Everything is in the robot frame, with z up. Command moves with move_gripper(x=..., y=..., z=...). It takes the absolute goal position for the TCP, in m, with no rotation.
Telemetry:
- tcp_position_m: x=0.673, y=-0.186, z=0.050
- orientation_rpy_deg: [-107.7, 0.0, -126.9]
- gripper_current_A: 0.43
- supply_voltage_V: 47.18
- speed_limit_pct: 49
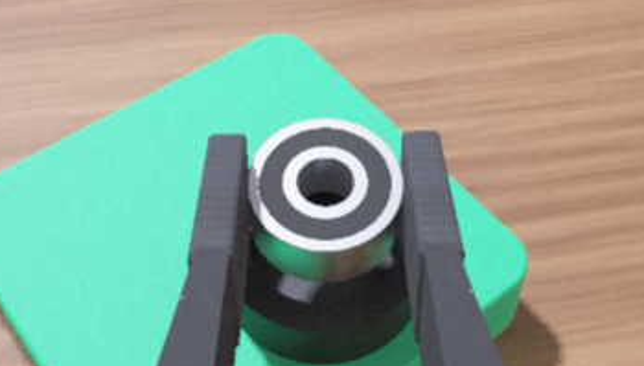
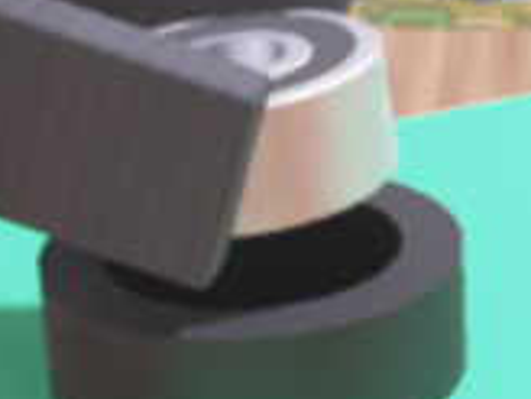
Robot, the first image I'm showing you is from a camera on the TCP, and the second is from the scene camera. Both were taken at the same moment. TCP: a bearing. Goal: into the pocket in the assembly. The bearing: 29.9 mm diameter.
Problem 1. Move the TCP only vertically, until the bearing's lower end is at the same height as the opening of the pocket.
move_gripper(x=0.673, y=-0.186, z=0.042)
